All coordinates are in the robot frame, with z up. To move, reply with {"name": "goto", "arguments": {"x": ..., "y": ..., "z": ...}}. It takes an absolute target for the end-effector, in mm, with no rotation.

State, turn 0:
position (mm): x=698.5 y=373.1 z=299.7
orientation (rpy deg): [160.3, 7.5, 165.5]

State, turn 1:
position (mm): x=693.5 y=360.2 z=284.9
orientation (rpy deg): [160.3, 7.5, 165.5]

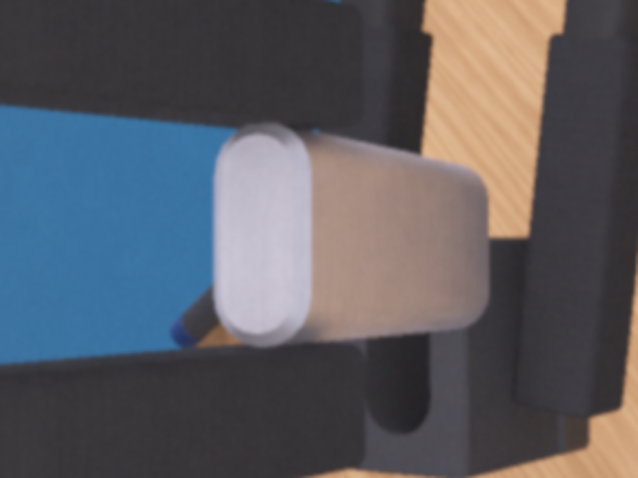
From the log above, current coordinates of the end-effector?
x=693.5 y=360.2 z=284.9

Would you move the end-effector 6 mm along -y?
{"name": "goto", "arguments": {"x": 693.5, "y": 354.2, "z": 284.9}}
